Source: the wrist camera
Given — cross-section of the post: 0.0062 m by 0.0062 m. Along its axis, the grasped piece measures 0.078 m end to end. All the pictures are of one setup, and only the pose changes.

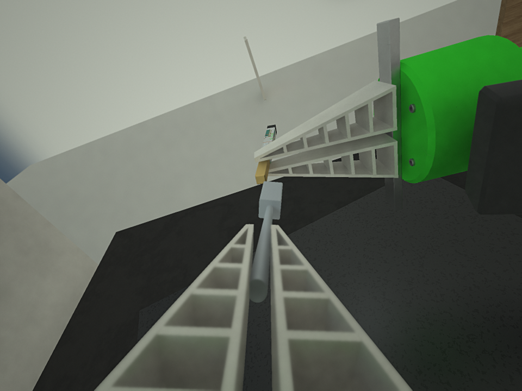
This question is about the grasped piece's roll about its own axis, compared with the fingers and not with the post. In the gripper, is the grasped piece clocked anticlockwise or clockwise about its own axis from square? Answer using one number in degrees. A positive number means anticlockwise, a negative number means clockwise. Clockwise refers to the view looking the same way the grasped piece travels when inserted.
-1

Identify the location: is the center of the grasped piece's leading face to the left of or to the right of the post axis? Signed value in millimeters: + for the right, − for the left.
+8.3

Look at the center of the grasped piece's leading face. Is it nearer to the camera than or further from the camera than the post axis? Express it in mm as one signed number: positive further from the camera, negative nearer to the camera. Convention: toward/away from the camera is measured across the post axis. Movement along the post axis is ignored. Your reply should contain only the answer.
+2.4

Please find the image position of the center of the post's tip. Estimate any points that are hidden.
(260, 179)

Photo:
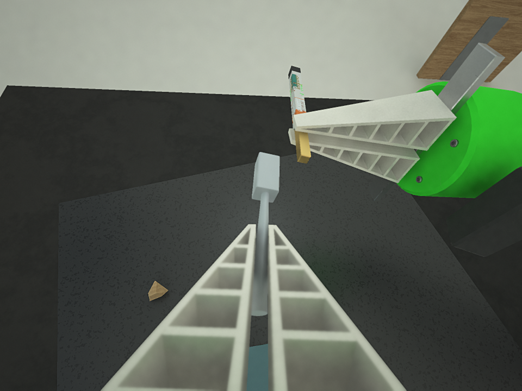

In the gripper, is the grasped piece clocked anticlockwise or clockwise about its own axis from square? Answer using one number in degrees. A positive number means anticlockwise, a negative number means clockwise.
-13

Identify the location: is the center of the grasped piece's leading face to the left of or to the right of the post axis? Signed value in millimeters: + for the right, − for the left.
-20.9

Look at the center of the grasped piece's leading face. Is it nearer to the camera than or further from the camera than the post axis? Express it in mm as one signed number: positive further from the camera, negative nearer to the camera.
-9.1

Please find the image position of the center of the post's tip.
(304, 159)

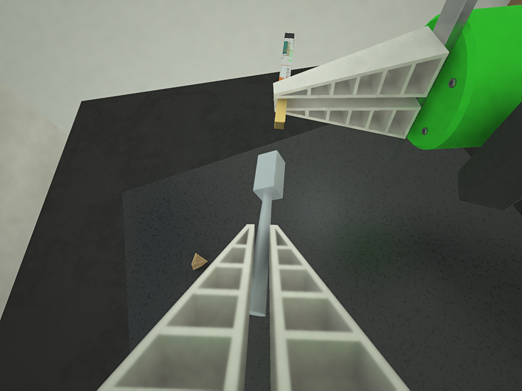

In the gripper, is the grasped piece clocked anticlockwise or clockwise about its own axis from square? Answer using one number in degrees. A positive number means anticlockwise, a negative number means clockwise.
+29

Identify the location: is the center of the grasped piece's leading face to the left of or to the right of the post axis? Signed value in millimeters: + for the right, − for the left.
-2.0

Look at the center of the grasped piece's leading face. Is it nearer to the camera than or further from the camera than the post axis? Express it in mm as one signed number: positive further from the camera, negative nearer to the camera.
-0.2

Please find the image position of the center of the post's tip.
(279, 125)

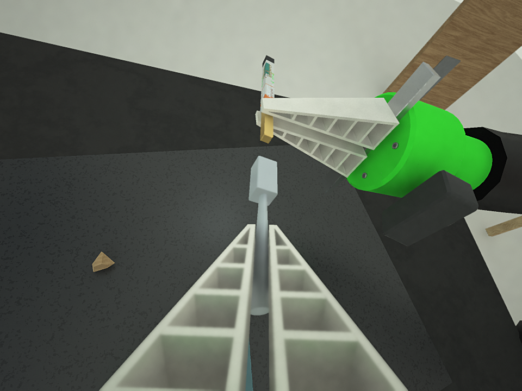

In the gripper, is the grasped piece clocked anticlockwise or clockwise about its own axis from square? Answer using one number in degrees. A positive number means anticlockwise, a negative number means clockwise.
-23

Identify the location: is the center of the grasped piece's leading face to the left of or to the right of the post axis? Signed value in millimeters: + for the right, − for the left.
-1.2

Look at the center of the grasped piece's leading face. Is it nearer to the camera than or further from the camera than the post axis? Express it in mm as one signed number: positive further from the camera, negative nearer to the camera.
-2.8

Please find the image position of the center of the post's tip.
(266, 139)

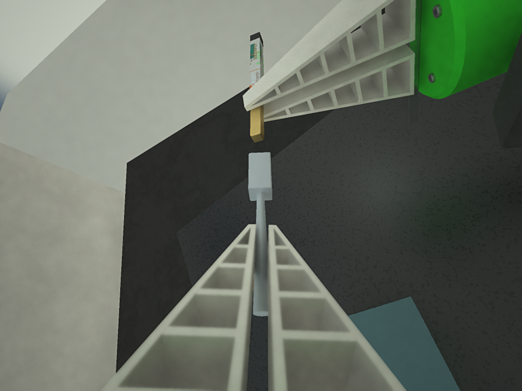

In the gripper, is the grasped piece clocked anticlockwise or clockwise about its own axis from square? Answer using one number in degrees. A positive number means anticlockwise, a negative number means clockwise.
+3

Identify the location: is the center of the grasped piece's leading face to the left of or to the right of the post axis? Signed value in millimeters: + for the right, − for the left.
+1.4

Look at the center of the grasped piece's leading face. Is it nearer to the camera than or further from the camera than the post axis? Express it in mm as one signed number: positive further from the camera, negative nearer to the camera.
+3.6

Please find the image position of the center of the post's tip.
(257, 138)

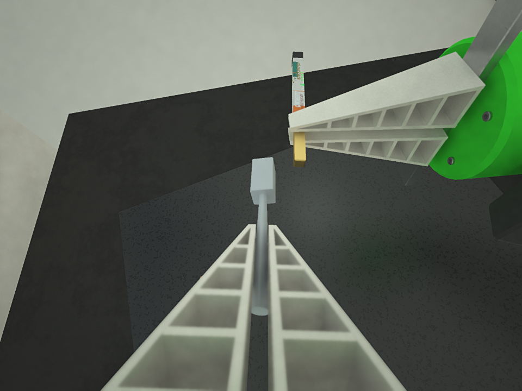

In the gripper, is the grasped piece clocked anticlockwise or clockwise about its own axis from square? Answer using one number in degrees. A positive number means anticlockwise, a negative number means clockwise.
+10

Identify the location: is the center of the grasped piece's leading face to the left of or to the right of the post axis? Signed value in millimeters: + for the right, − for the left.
-19.7

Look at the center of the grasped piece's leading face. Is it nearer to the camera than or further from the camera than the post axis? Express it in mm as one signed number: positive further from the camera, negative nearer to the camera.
+0.6

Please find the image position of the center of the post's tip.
(299, 163)

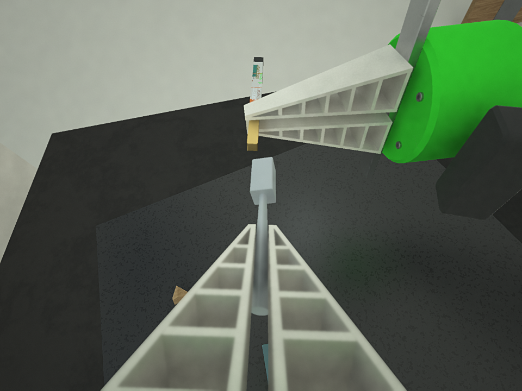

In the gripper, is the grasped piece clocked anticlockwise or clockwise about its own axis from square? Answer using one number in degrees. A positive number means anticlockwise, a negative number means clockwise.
+12

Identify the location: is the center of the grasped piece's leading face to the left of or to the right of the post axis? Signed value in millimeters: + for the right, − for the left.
+7.2

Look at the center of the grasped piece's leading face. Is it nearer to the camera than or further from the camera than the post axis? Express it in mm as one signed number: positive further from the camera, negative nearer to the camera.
+2.6

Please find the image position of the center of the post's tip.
(252, 147)

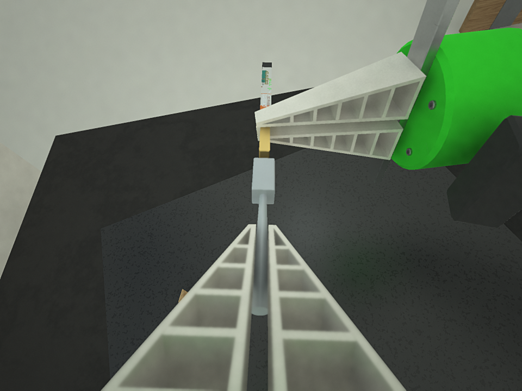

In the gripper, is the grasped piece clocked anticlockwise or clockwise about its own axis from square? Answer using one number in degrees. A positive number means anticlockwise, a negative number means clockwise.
0

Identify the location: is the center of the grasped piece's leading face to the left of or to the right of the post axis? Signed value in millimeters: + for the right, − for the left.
0.0

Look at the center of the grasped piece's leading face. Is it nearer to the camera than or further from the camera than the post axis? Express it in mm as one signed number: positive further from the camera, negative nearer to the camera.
0.0

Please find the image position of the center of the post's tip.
(264, 154)
